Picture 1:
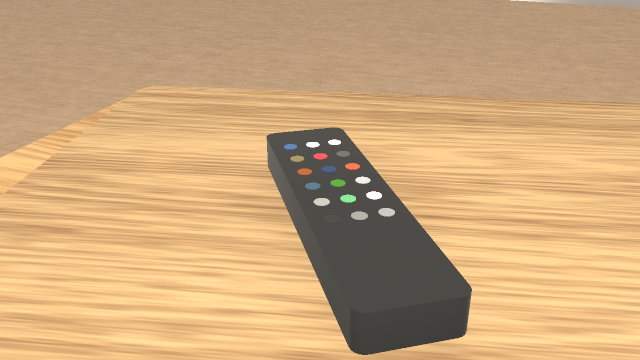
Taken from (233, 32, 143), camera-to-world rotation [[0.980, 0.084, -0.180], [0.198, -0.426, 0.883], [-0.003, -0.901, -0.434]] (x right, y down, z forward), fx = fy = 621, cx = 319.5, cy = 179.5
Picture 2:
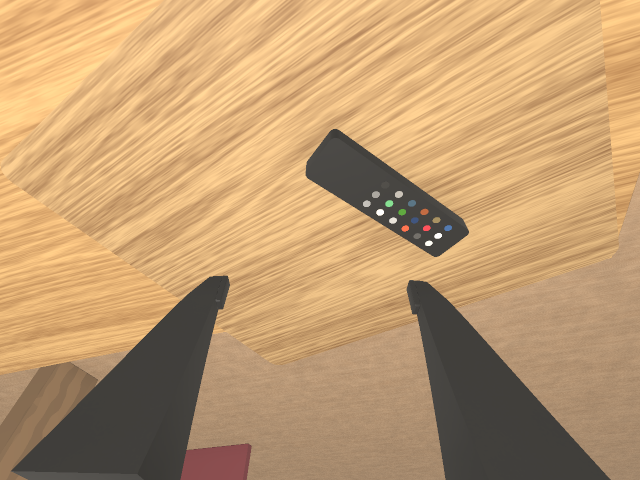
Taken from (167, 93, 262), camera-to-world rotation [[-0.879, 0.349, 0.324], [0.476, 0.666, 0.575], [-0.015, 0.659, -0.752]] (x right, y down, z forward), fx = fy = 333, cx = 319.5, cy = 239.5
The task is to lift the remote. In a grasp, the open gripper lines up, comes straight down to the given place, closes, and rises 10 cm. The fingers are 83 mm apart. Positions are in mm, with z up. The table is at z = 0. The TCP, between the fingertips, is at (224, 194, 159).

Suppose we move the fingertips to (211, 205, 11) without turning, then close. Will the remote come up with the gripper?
No.

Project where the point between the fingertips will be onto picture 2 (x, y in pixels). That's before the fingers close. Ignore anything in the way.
(342, 146)
